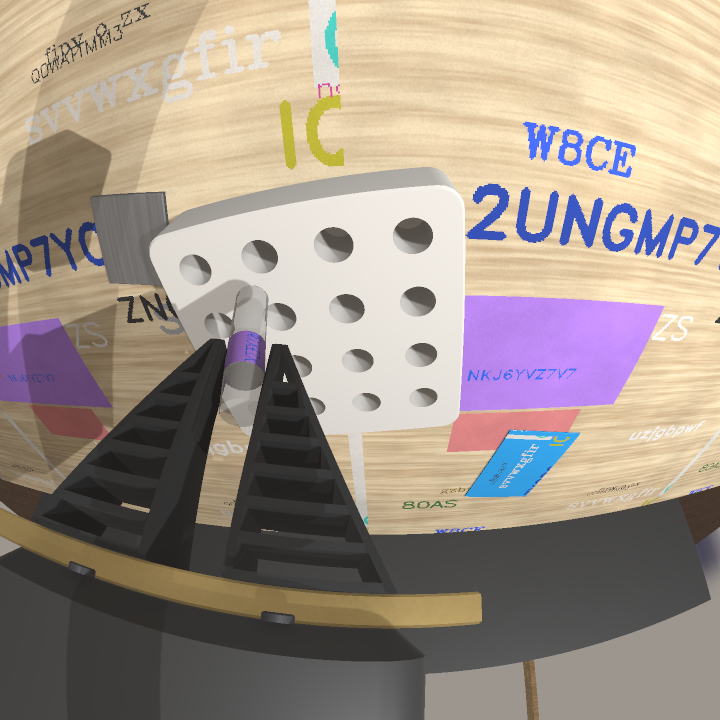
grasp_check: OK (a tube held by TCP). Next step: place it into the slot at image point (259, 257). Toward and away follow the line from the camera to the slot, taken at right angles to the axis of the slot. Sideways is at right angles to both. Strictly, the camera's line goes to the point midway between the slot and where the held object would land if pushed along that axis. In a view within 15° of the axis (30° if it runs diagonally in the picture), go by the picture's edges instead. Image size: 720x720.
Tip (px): (252, 297)
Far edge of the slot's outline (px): (252, 271)
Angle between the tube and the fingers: 13.2°
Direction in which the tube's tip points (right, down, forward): [-0.17, -0.70, 0.69]
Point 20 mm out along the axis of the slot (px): (241, 290)
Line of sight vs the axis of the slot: 31.1°
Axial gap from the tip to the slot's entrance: 9 mm
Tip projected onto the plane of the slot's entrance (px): (259, 282)
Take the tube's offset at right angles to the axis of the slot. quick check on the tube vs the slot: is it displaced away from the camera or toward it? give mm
away from the camera, 9 mm
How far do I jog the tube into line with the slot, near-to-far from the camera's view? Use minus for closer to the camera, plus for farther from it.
-9 mm
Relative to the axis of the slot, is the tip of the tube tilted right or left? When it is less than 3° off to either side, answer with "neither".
Left
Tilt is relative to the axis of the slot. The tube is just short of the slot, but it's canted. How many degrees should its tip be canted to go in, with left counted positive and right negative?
-9.6°
